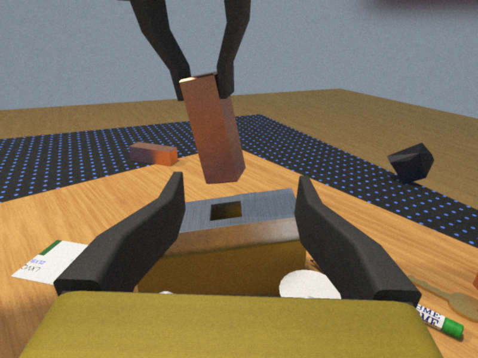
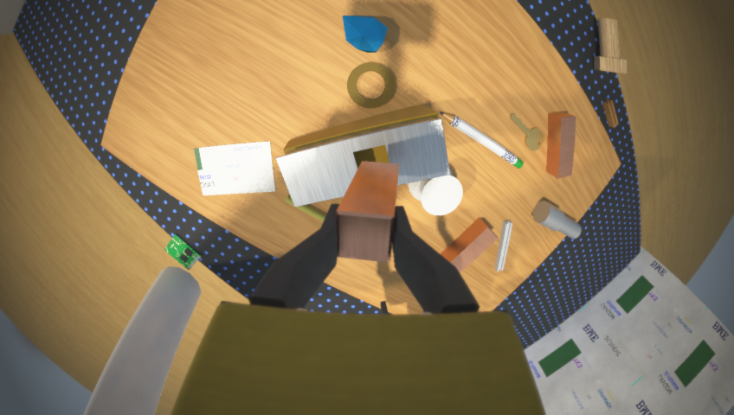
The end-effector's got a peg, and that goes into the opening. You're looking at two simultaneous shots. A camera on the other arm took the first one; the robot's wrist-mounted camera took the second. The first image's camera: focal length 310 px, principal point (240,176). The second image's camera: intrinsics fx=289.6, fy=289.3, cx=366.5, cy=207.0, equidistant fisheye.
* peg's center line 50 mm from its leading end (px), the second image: (370,212)
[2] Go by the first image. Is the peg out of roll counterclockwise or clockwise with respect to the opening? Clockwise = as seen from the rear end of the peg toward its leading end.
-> clockwise
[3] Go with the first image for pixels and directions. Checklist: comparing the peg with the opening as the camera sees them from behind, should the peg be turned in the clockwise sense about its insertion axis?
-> No
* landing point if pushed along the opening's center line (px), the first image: (232,210)
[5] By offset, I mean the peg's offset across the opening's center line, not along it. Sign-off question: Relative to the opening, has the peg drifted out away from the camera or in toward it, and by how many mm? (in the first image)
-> In toward the camera, 1.9 mm
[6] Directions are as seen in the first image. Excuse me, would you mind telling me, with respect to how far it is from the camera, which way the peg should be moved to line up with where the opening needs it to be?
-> Farther from the camera
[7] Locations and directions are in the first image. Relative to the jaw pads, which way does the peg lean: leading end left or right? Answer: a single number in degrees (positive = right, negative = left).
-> +7
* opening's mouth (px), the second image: (372,163)
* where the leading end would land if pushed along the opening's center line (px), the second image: (380,163)
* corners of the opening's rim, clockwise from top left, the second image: (352,152), (385,144), (392,175), (361,181)
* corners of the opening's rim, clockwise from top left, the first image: (211,204), (240,200), (242,216), (209,221)
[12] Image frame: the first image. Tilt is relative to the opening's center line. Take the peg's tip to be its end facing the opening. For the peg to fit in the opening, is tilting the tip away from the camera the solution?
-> Yes
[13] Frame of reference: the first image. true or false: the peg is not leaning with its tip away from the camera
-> true
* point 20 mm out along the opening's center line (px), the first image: (221,188)
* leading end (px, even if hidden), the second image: (379,179)
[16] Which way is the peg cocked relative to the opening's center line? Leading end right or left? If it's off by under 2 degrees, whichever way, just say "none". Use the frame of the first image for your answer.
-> right
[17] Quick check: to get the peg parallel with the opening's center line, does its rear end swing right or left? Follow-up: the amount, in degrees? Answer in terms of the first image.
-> right, 3 degrees
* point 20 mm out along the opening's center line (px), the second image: (372,173)
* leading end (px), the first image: (226,176)
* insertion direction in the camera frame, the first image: [0.13, 0.90, 0.42]
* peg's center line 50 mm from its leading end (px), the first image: (211,112)
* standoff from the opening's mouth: 30.0 mm
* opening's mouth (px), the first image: (225,210)
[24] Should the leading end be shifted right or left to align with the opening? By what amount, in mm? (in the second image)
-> left, 5.6 mm
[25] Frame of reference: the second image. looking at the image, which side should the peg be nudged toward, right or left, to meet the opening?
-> left
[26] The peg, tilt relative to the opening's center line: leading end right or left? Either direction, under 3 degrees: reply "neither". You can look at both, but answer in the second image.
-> right
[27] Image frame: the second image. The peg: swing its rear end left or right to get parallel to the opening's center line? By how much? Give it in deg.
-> right, 5 degrees
